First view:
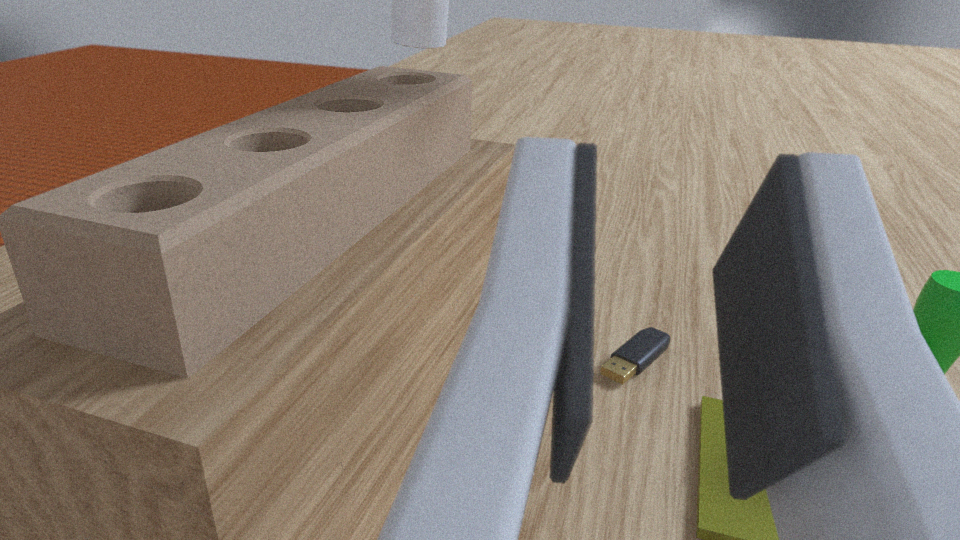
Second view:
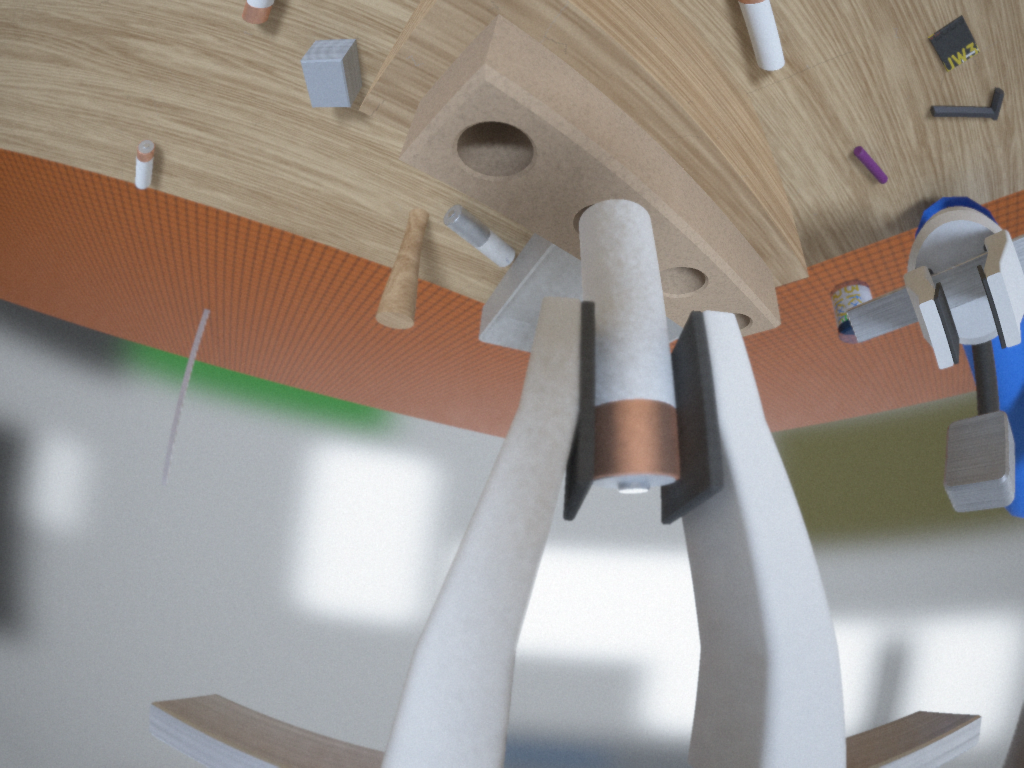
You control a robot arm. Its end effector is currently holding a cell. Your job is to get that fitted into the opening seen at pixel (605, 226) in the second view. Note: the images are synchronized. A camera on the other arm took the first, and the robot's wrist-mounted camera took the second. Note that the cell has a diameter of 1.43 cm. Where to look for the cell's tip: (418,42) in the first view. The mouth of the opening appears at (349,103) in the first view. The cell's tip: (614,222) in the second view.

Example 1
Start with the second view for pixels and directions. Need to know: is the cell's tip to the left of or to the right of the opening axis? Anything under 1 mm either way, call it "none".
right

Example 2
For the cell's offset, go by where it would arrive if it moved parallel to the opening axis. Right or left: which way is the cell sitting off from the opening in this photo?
right

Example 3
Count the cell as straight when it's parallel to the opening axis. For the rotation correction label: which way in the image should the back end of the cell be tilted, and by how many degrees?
Left, 3.5°

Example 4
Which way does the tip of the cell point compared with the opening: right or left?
Left

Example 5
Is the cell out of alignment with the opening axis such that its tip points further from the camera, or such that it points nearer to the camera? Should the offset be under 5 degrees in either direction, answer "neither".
neither

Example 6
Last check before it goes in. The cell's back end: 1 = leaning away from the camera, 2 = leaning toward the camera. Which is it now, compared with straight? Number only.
2

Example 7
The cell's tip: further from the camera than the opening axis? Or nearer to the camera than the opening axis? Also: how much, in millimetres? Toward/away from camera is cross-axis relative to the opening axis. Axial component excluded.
nearer, 19.1 mm

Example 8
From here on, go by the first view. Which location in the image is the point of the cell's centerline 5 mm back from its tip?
(419,22)

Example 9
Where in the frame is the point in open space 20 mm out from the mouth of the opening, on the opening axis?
(344,21)

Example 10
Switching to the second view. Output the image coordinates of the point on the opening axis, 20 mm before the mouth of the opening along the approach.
(606,295)

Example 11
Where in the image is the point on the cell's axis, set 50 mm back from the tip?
(633,482)

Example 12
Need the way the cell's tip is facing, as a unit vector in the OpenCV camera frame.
[0.04, -0.93, 0.36]

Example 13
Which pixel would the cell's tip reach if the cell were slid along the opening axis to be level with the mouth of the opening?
(612,173)

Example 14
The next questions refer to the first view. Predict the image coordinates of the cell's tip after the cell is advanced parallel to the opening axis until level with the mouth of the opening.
(418,97)

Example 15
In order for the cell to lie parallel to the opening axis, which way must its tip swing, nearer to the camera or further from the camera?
nearer
